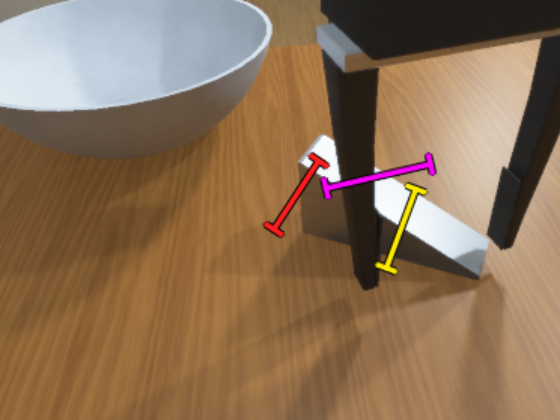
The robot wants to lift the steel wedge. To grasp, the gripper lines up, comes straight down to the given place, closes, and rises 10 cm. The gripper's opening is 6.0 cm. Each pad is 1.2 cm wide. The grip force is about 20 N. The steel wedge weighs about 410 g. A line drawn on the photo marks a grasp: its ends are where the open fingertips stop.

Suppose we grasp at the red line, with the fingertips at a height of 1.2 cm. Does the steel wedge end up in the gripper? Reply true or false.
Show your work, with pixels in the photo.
Open fingertips: (273, 229) and (318, 160)
Way in: clear.
Between the pads: nothing. They close 0.2 cm to the side of it.
Answer: false
